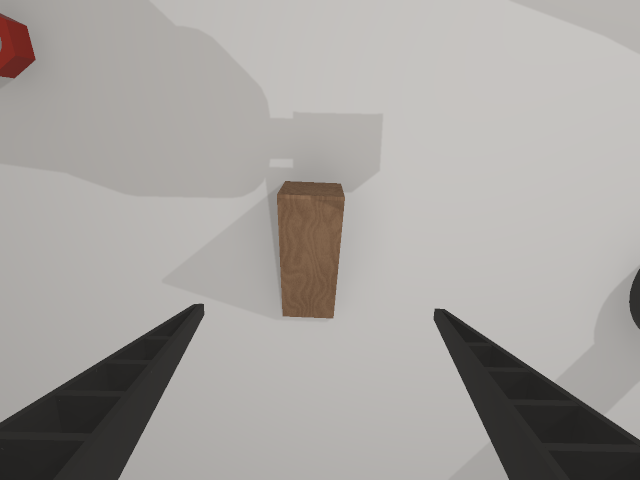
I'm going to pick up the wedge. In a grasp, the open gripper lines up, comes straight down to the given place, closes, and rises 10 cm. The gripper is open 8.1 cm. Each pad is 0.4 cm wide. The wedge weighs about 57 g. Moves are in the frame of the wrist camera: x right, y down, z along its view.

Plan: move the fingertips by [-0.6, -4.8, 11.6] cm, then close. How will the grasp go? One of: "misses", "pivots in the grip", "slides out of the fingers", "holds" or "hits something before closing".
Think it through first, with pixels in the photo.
Open fingertips: [246, 202] and [373, 205]
Their height above the table: 1.0 cm
Way in: clear.
The fingers overlap it by 3.5 cm from their tips.
Width at the pads: 3.6 cm
Once gripped, the pads press on it head-on.
Weight: about 57 g
Center of mass: [310, 239], 2.2 cm horizontally from the middle of where it's gripped
The pads can hold that.
Answer: holds

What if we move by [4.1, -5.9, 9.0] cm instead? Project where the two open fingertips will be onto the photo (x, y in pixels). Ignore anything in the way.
[319, 181] and [459, 183]
